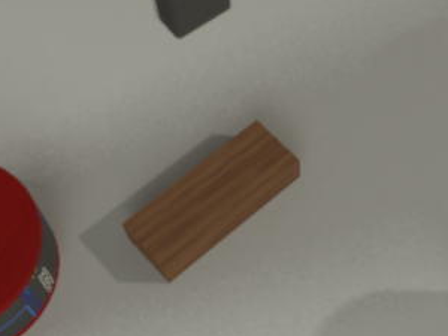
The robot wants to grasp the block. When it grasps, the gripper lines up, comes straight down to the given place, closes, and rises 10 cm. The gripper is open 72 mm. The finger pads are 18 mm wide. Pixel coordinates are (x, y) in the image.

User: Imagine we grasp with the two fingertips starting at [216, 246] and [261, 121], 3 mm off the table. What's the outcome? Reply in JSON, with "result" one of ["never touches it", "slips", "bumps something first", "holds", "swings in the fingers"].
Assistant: {"result": "bumps something first"}
